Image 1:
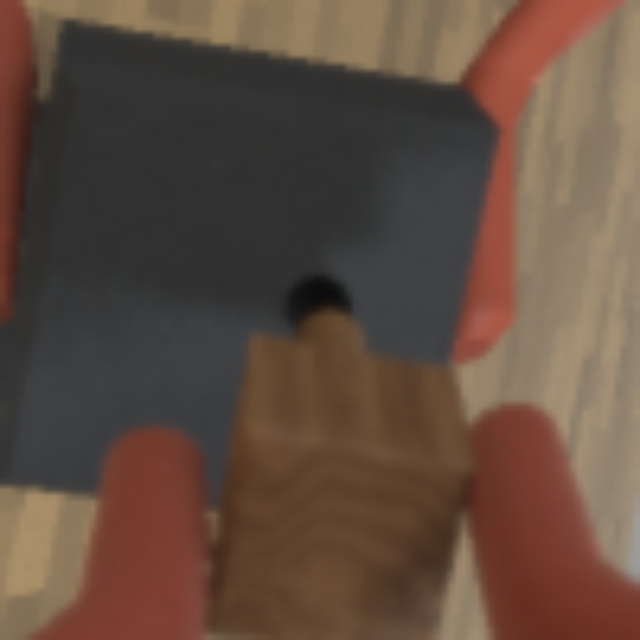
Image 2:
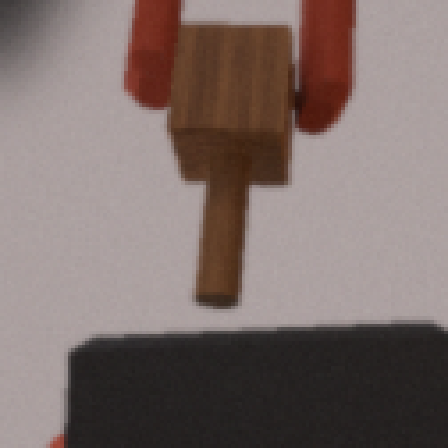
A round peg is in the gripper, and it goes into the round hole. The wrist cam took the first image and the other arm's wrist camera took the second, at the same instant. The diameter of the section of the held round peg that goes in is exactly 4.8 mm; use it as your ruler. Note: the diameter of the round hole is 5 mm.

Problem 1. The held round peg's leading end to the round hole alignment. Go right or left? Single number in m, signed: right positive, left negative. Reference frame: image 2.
0.0000
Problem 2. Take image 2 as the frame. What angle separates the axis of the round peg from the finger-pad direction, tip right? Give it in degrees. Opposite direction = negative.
0
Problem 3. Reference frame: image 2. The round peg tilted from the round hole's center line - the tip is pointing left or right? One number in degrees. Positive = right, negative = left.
-6
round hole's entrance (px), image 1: (318, 308)
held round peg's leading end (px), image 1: (329, 343)
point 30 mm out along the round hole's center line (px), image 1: (376, 488)
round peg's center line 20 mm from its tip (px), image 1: (335, 470)
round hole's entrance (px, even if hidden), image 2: (217, 370)
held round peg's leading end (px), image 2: (216, 301)
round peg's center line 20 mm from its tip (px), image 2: (233, 130)
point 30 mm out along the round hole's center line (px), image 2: (215, 106)
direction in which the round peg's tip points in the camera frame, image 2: [-0.06, 0.92, -0.39]
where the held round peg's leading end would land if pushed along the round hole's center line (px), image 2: (217, 370)
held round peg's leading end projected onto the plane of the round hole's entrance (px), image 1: (318, 308)
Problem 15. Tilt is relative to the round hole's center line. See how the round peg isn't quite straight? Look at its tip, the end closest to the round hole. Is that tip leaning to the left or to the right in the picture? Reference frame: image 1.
Right
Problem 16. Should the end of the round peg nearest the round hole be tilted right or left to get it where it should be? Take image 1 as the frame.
left
